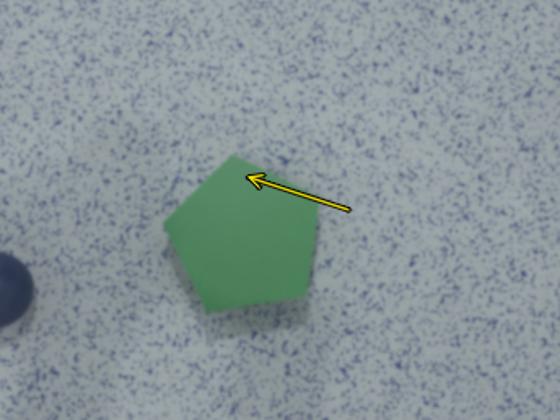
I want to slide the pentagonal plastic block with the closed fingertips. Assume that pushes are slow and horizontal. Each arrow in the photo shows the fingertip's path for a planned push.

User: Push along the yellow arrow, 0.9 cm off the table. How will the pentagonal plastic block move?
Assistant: It slides, and turns counterclockwise by about 45° (seen from above).
